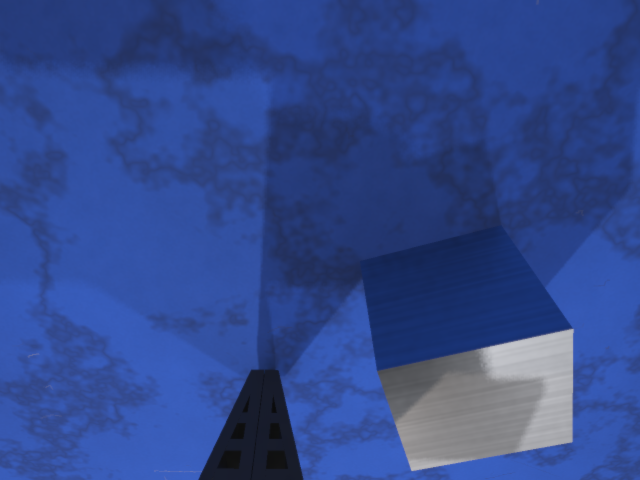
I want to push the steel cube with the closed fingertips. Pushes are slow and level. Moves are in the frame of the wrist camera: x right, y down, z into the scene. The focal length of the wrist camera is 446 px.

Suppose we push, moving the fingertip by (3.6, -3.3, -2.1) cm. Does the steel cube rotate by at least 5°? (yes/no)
yes

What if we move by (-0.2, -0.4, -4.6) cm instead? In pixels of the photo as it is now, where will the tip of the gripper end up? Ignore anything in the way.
(220, 449)

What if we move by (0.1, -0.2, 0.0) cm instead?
(269, 377)

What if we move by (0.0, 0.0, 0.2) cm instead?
(266, 382)
